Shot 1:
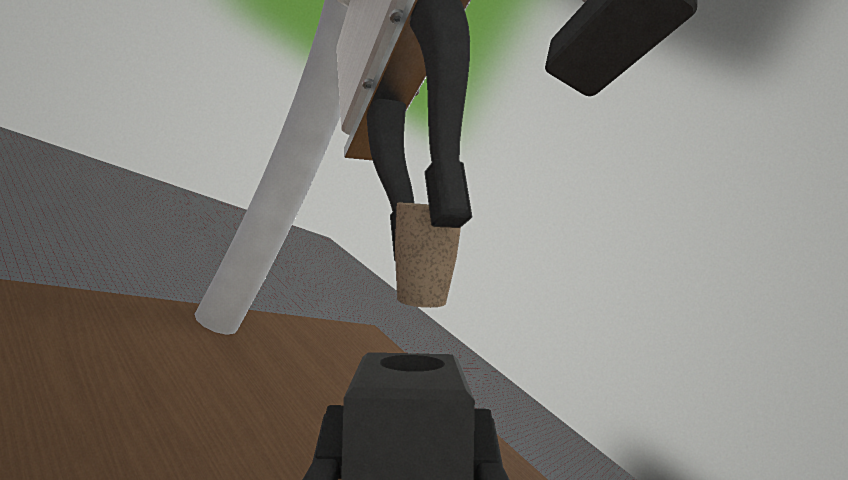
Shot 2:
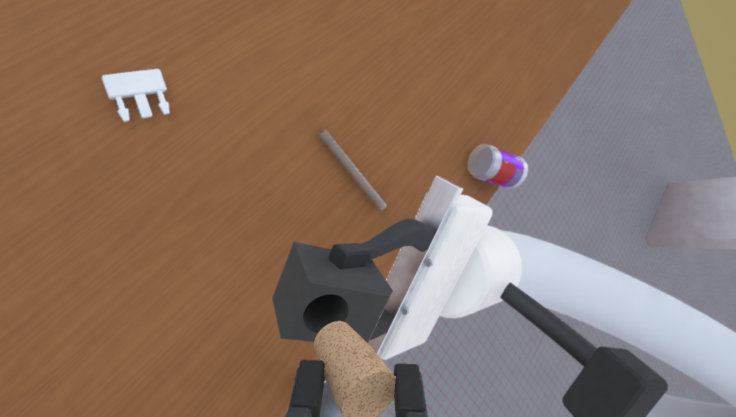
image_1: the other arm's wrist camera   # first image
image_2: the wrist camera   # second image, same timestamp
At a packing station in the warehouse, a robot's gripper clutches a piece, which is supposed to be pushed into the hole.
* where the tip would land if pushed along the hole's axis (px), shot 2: [321, 308]
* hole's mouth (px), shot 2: [326, 314]
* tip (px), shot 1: [421, 300]
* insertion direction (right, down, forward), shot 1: [-0.02, 1.00, -0.03]
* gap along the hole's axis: 18.7 mm
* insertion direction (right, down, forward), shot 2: [-0.31, -0.39, 0.87]
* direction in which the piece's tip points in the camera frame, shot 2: [-0.46, -0.36, 0.81]
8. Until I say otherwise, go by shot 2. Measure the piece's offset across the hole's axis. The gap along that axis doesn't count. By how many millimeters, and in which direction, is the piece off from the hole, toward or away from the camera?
4.0 mm toward the camera
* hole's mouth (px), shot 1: [412, 362]
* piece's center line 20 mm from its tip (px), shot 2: [356, 375]
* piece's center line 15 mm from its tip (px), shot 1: [425, 254]
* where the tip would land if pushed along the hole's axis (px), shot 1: [420, 360]
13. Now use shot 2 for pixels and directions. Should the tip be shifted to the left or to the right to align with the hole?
right
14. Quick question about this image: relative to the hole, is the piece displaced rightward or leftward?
It's displaced leftward.
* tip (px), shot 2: [333, 338]
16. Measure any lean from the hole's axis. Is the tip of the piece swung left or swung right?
It's swung left.
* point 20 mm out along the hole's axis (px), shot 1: [413, 297]
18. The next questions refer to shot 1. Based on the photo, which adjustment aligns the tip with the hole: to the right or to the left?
left
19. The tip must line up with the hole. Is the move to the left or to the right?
left
